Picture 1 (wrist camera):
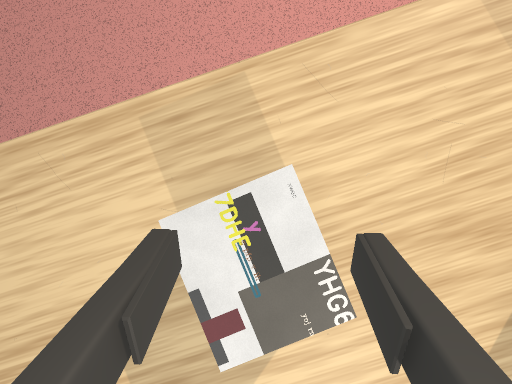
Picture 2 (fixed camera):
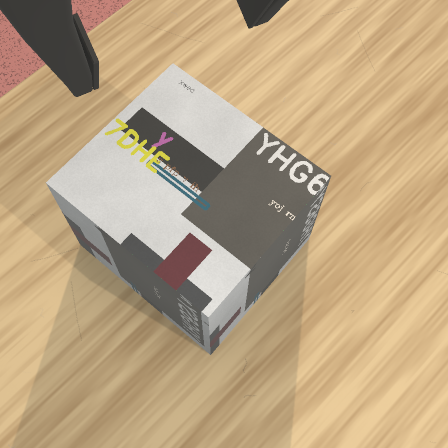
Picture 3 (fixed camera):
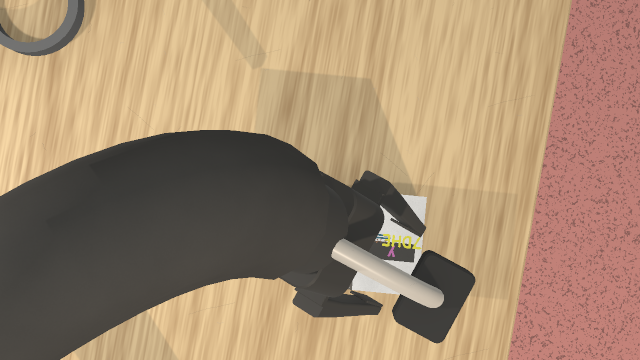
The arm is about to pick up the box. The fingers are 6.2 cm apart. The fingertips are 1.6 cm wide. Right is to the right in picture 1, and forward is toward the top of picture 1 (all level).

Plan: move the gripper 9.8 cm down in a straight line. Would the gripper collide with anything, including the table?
Yes
